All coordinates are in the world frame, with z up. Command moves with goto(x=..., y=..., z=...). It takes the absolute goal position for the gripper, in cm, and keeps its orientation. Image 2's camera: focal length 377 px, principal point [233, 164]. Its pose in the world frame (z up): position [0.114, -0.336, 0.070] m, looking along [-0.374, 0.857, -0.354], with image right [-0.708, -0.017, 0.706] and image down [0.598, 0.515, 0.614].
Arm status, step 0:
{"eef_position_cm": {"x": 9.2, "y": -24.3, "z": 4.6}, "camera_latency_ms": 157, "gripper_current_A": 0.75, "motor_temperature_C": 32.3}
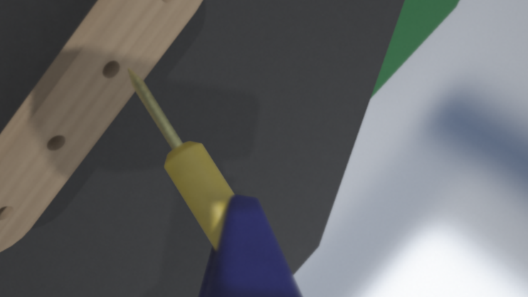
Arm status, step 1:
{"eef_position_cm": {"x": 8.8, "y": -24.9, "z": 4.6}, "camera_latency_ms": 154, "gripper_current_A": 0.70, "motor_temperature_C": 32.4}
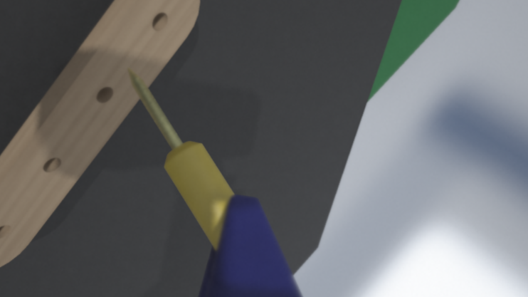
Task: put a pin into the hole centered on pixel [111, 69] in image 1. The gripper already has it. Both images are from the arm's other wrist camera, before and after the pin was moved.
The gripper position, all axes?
{"x": 8.8, "y": -24.9, "z": 4.6}
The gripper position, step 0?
{"x": 9.2, "y": -24.3, "z": 4.6}
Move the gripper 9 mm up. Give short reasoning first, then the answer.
Now at {"x": 8.8, "y": -24.9, "z": 4.6}
Move by {"x": 0.0, "y": 0.0, "z": 0.9}
x: 8.8 + 0.0 = 8.8
y: -24.9 + 0.0 = -24.9
z: 4.6 + 0.9 = 5.5
Answer: goto(x=8.8, y=-24.9, z=5.5)
